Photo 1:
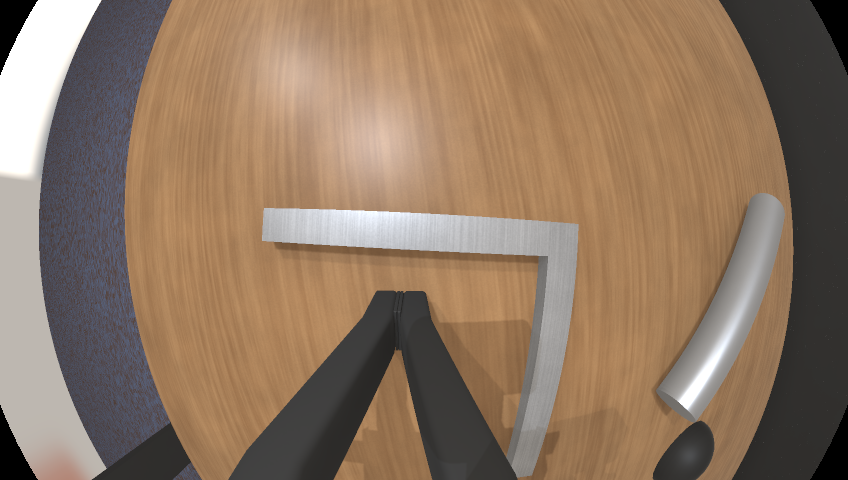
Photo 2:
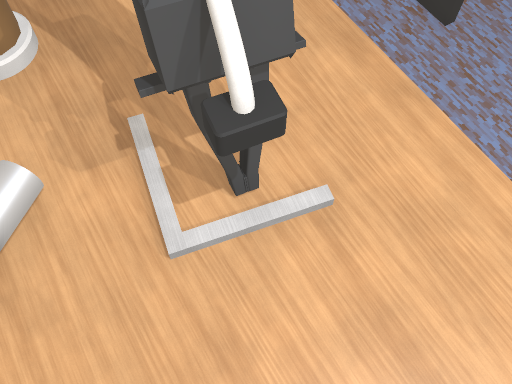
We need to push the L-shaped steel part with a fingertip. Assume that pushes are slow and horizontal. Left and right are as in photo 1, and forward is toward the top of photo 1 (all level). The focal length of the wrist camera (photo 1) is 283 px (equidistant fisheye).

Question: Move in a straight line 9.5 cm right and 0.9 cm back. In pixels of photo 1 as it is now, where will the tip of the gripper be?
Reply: (588, 318)

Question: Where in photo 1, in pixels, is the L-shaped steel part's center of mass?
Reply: (483, 312)

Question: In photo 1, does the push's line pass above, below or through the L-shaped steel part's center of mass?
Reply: Through it

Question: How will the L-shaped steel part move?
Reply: It slides along with almost no turn.
